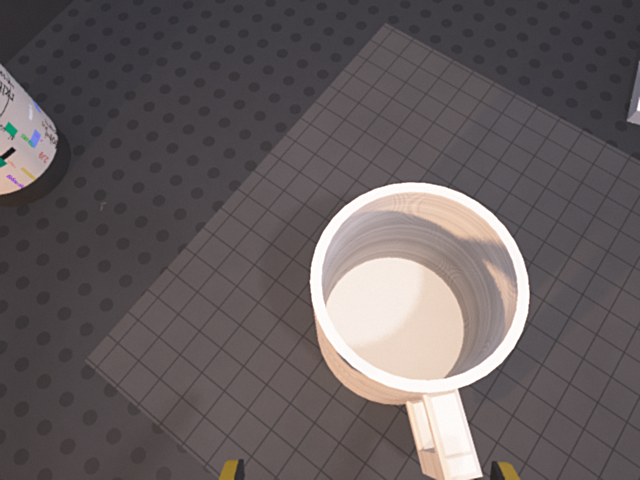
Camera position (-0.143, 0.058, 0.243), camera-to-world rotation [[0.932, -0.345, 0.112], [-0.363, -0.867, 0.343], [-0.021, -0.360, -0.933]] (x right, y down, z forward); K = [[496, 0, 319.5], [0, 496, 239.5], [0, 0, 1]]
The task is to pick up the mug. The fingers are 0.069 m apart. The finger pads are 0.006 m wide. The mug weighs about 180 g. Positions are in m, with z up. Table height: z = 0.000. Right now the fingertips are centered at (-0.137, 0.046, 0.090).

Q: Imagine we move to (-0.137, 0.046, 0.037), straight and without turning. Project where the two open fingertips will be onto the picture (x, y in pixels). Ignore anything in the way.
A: (267, 457) and (448, 459)

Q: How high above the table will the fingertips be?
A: 0.037 m

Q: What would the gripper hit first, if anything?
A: The mug

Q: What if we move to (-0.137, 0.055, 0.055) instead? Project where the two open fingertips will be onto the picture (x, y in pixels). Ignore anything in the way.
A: (252, 434) and (448, 435)
